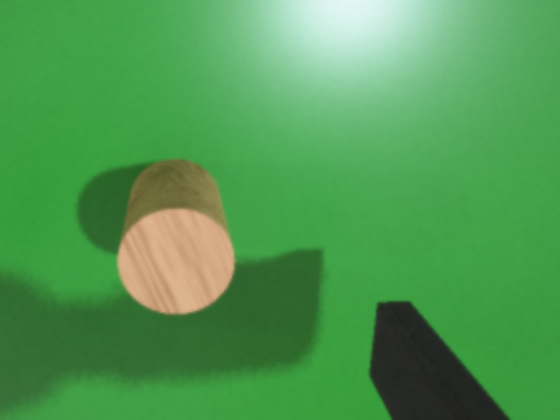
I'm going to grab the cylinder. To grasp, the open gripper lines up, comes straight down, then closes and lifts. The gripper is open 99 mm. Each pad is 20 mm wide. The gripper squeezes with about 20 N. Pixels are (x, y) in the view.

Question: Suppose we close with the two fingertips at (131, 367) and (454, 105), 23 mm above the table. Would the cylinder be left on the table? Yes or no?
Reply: Yes
